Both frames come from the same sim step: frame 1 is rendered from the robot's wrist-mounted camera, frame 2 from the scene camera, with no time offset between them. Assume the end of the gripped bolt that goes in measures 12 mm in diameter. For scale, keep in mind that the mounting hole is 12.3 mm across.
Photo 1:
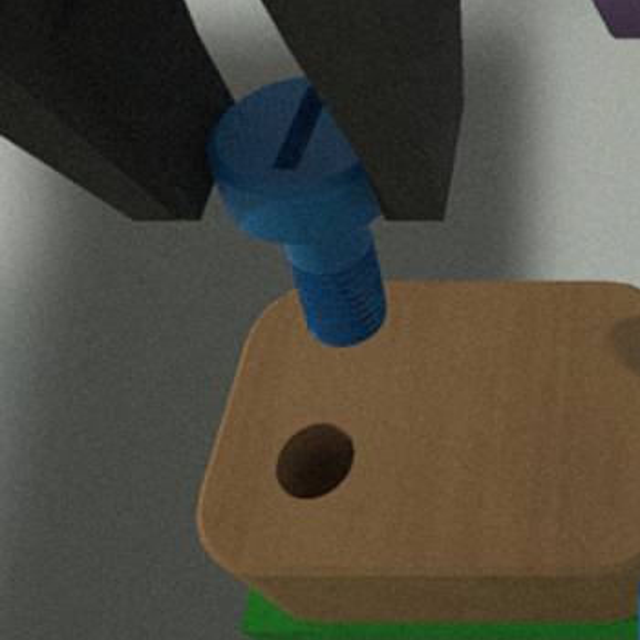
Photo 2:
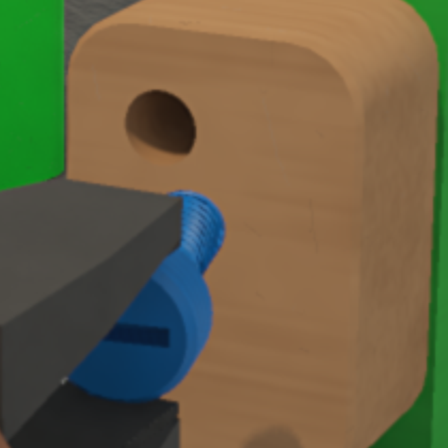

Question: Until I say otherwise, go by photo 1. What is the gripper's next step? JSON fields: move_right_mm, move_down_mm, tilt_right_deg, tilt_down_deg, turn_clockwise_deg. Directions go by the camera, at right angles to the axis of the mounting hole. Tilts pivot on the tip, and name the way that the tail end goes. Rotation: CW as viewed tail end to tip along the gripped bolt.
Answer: {"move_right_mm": -7.7, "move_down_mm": 14.5, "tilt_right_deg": -4, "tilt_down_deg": 10, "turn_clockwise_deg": 0}

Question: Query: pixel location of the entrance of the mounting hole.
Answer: [315, 460]

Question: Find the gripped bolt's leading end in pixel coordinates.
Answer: [348, 317]

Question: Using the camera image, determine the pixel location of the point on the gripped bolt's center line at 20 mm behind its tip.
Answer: [327, 228]

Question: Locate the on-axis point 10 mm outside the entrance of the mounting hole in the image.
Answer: [296, 437]

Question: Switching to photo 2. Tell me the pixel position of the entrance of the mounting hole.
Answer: [160, 127]

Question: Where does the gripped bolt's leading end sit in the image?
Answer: [188, 225]

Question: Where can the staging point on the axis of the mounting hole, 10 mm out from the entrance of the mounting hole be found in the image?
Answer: [132, 144]

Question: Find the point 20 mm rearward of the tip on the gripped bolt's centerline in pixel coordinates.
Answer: [152, 277]

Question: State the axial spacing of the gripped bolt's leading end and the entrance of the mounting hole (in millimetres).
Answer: 21

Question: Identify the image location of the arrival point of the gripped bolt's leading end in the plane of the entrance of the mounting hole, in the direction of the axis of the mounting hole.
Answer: [244, 187]

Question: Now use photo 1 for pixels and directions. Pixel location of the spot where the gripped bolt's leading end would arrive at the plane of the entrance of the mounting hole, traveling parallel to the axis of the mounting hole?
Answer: [380, 375]
